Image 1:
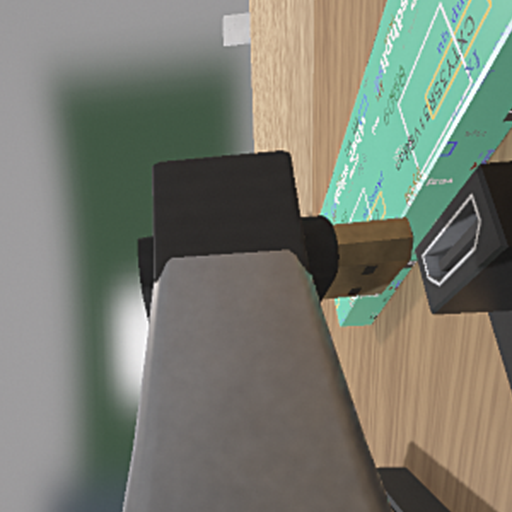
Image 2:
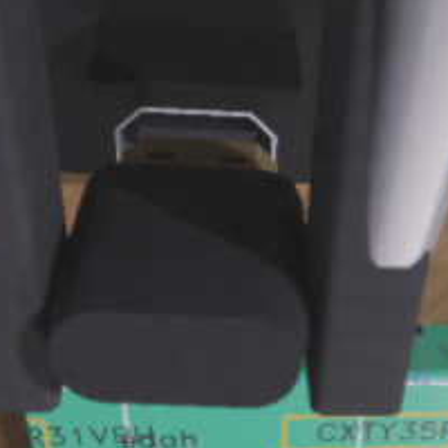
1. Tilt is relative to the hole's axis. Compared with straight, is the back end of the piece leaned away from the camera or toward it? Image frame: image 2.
Toward the camera
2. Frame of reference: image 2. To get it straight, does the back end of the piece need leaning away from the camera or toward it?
Away from the camera
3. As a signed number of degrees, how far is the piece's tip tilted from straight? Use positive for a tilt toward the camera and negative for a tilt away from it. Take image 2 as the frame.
-3°
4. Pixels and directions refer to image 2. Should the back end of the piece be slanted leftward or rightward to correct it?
It should be slanted rightward.
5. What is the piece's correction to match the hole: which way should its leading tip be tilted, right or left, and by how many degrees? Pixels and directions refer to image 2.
Left, 2 degrees
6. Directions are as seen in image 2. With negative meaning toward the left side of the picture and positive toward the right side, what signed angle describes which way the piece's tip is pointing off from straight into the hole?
+2°
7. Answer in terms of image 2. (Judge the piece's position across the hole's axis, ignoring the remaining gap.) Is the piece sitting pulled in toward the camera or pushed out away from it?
Pulled in toward the camera, 1.2 mm.
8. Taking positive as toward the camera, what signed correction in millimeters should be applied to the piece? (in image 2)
-1.2 mm
